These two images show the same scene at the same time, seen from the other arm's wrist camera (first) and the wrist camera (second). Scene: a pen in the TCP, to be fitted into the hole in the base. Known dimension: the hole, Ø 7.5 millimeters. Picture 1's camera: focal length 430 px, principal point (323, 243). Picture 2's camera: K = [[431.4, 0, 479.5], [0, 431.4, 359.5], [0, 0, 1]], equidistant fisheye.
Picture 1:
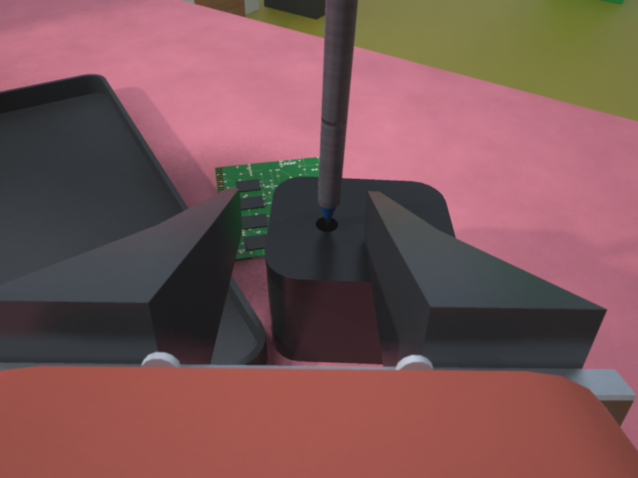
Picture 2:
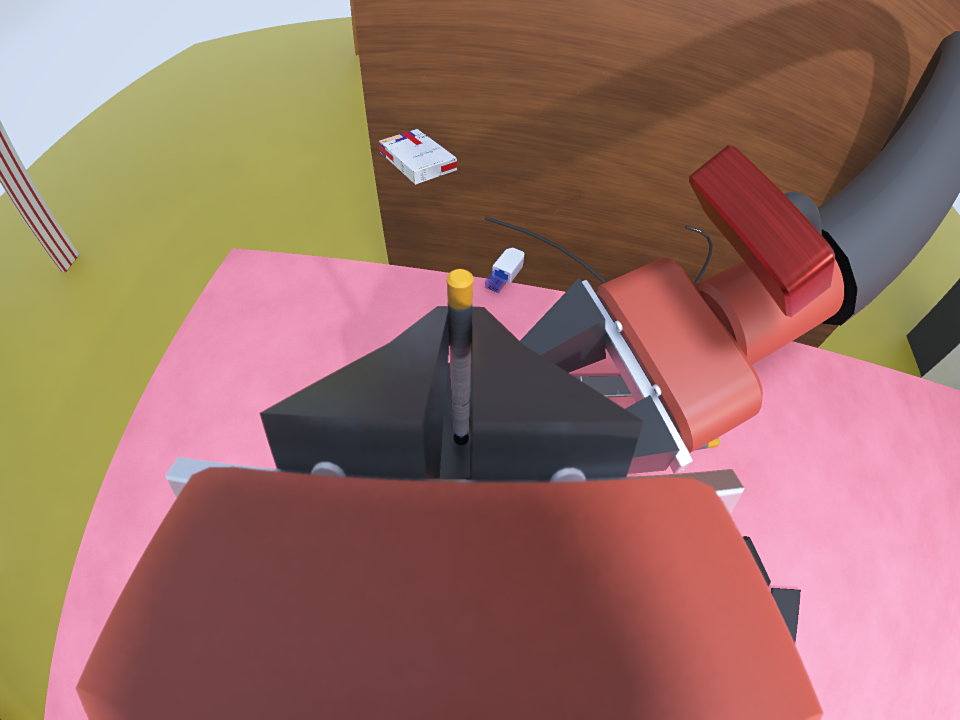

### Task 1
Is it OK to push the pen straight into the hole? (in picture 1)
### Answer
Yes. It's lined up and straight, so push it straight in.

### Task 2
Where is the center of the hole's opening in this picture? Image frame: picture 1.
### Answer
(326, 224)

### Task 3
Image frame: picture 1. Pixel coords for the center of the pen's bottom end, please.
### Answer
(327, 224)

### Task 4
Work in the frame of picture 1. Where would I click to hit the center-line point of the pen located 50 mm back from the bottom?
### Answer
(336, 78)

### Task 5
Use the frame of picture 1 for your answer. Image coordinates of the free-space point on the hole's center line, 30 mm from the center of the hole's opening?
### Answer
(331, 147)

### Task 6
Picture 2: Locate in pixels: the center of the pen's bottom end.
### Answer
(461, 437)

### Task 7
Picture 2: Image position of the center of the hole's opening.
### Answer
(461, 438)

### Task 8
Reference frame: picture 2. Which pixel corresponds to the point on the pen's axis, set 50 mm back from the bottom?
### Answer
(460, 384)

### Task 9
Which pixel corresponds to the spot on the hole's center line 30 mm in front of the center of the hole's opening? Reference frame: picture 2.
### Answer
(460, 409)

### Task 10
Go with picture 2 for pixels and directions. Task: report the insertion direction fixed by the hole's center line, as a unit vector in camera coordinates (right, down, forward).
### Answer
[-0.03, 0.55, 0.84]

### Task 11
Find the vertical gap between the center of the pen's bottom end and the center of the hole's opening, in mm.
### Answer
0 mm

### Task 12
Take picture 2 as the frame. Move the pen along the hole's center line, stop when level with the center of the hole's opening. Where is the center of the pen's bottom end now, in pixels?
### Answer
(461, 437)

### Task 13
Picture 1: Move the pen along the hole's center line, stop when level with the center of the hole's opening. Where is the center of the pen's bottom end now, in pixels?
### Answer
(327, 224)
